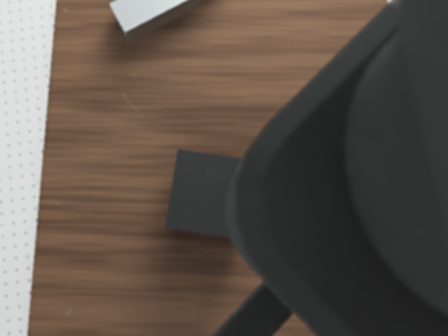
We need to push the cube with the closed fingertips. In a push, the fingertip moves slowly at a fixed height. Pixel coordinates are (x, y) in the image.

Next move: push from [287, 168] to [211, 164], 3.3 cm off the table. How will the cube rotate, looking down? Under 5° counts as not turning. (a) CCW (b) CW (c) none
a
